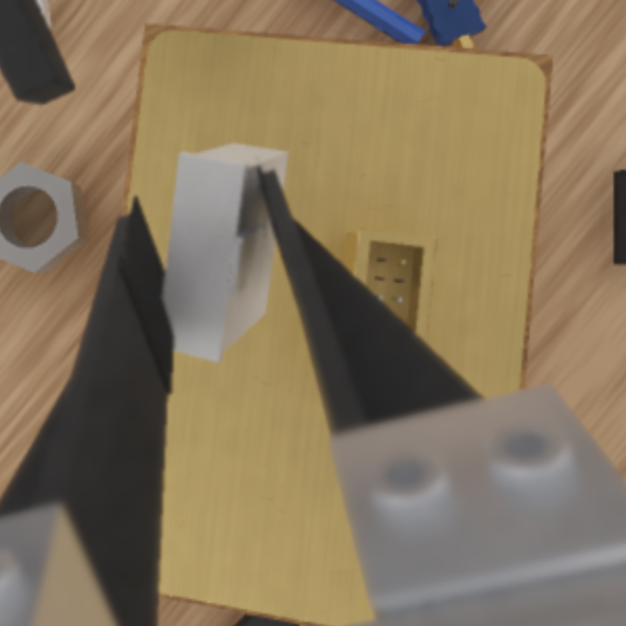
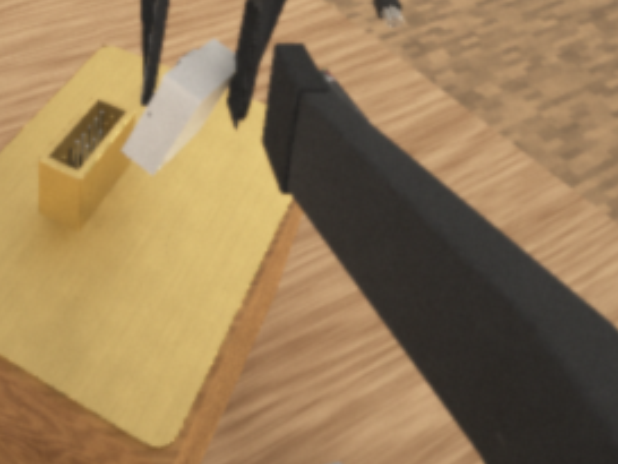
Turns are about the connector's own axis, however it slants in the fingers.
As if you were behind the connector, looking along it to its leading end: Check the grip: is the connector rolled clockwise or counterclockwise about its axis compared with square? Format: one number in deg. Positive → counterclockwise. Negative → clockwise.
-26.1

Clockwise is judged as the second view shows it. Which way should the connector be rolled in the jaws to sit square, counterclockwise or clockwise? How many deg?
Counterclockwise, 26.1 deg

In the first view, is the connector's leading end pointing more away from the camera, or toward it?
Away

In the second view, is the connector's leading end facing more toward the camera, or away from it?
Away

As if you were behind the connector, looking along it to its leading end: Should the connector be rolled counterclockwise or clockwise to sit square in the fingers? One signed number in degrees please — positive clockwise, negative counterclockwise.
-26.1

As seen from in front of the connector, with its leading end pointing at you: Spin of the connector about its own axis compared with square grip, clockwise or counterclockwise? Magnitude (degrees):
Counterclockwise, 26.1 deg
